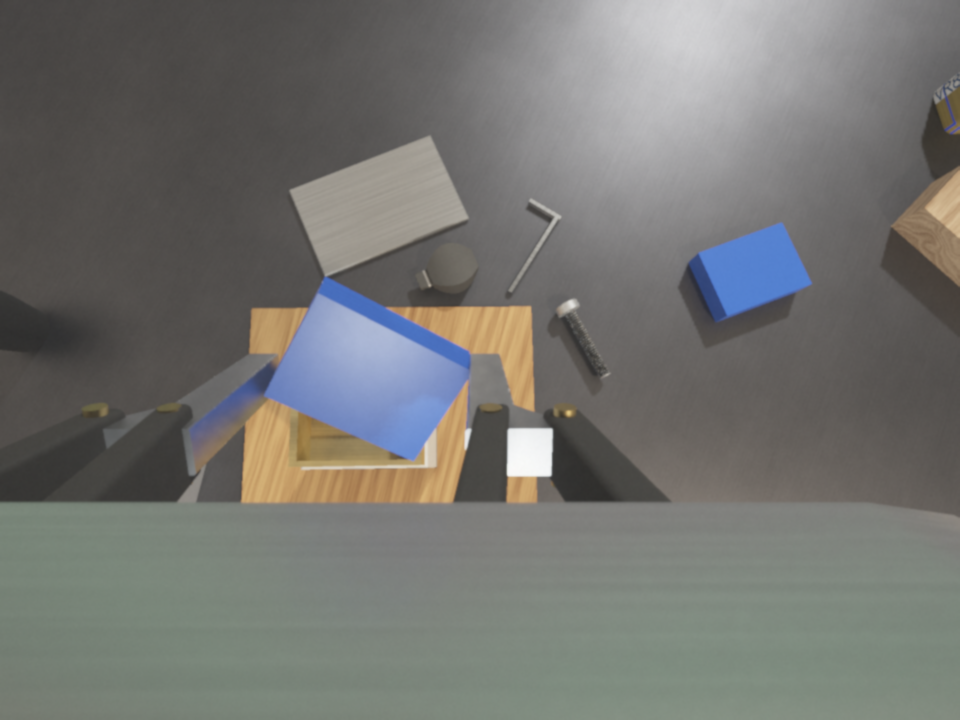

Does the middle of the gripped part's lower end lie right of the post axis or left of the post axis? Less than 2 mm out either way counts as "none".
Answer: right
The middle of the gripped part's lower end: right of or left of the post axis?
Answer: right
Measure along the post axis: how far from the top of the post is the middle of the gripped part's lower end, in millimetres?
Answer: Can't tell exactly from nearly end-on: probably 1 to 21 mm. A look from the side would help.
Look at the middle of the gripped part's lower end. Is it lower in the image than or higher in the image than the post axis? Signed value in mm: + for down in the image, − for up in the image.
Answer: -15.3
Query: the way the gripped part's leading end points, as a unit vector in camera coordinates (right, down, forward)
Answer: [-0.10, -0.44, 0.89]
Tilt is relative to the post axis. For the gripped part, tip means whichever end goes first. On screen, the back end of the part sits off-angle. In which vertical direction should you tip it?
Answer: Up
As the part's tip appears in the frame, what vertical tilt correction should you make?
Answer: Tip tilted down
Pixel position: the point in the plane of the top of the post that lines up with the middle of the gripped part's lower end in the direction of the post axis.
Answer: [380, 370]
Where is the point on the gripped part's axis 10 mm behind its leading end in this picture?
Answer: [370, 377]
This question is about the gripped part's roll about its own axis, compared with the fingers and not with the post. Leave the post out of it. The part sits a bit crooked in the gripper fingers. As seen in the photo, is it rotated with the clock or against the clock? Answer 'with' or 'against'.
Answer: with
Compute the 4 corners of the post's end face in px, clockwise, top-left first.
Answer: [291, 374], [421, 373], [421, 465], [288, 467]
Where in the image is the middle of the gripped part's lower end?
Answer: [372, 361]
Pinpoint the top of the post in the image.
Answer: [356, 419]
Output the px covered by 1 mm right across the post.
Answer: 3.2
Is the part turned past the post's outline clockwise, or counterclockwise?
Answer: clockwise
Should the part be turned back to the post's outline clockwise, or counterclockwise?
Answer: counterclockwise
